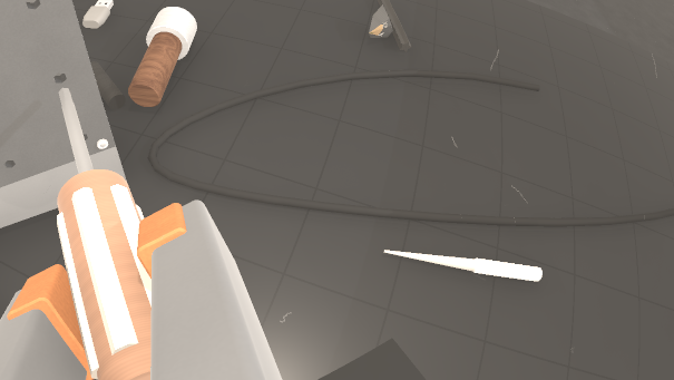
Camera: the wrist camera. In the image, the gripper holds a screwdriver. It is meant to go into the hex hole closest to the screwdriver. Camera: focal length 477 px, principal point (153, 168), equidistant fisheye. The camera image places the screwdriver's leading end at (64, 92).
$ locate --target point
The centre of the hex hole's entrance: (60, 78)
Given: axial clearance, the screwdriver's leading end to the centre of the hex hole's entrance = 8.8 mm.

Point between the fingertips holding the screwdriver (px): (122, 281)
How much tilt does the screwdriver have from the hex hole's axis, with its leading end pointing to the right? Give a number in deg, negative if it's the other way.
+1.0
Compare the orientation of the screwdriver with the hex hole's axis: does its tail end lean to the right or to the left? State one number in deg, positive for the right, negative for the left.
-1.0
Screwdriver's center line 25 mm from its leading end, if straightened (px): (78, 137)
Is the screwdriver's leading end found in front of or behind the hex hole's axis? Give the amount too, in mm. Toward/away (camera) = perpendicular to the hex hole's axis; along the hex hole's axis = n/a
Behind, 0.2 mm
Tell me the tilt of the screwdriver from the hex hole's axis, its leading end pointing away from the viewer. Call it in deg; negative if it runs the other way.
+8.8
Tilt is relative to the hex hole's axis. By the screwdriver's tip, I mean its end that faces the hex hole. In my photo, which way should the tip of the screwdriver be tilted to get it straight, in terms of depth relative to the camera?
Toward the camera
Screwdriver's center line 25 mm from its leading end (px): (74, 129)
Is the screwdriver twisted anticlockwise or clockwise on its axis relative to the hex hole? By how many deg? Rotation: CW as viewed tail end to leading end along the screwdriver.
Can't tell exactly from this view: somewhere between 5.0° clockwise and 23.0° anticlockwise. I'd look again from closer, or from another side.
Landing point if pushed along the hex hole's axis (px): (60, 78)
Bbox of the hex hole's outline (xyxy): [53, 73, 66, 83]
